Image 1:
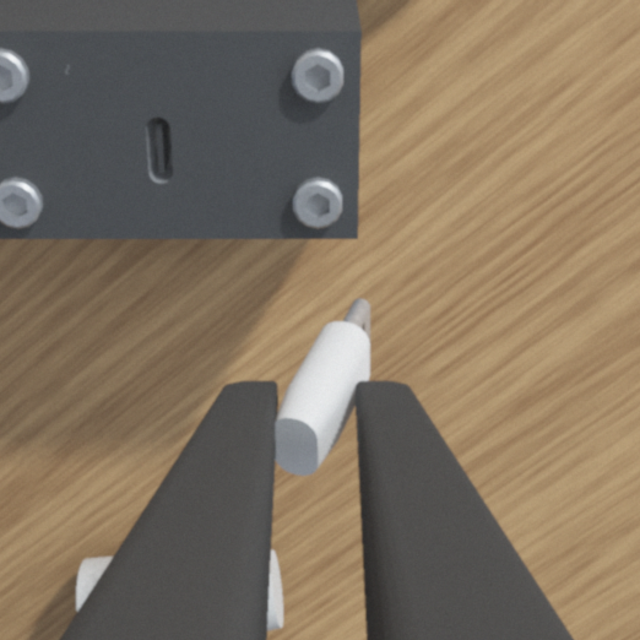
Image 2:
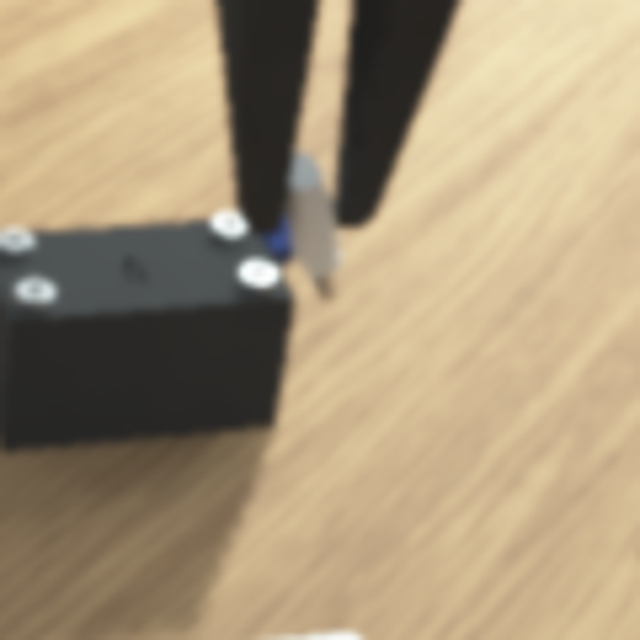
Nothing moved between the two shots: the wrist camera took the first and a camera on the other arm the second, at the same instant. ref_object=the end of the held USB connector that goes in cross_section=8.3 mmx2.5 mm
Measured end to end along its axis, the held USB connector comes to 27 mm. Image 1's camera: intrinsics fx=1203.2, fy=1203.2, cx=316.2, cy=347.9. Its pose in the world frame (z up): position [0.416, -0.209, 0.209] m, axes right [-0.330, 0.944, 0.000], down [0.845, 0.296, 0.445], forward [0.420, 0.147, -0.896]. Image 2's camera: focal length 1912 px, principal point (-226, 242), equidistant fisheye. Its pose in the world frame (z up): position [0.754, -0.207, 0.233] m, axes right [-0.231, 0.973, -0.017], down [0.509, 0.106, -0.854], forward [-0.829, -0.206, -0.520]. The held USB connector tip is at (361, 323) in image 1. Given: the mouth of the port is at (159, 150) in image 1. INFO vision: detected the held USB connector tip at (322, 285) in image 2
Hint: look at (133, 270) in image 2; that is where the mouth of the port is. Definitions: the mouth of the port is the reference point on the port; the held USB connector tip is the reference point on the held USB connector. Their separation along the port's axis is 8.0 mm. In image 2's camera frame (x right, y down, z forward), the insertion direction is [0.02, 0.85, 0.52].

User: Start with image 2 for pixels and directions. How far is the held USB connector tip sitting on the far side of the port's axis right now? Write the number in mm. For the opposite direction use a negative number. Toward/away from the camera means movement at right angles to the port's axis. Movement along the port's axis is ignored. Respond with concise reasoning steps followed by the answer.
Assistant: Image 2: tip at (322, 285), port at (133, 270)
Image 1: tip at (361, 323), port at (159, 150)
Let g be the gap along the axis, d the offset away from image 2's camera, and s the offset to the right in image 2
s ≈ 32.7 mm
In image 2 it looks 0.5 mm out along the axis: 0.85 g + 0.52 d - 0.03 s = 0.5
In image 1 it looks 10.9 mm out along the axis: 0.32 g - 0.95 d - 0.04 s = 10.9
Solving: g = 8.0 mm, d = -10.2 mm
Answer: -10.2
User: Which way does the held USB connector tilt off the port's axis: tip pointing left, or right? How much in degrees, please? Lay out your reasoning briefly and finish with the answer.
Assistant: Tip at (322, 285)
20 mm back along its center line: (307, 200)
If it were straight, that would be at (338, 181)
The difference has a component of 29.6 px left
At about 6.12 px/mm, that's 29.6 / 6.12 = 4.8 mm
Its back end leans asin(4.8 / 20) = 14° that way, so its tip points right
Answer: right, 14 degrees
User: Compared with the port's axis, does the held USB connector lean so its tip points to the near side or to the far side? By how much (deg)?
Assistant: far side, 16 degrees
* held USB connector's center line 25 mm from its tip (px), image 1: (299, 438)
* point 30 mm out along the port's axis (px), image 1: (127, 232)
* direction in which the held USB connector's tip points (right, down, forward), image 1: [0.32, -0.56, 0.77]
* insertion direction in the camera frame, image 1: [0.00, -0.44, 0.90]
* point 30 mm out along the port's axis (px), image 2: (147, 118)
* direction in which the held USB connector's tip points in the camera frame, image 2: [0.32, 0.69, 0.64]
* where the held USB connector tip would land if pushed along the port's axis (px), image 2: (316, 325)
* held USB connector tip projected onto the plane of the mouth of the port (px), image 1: (360, 299)
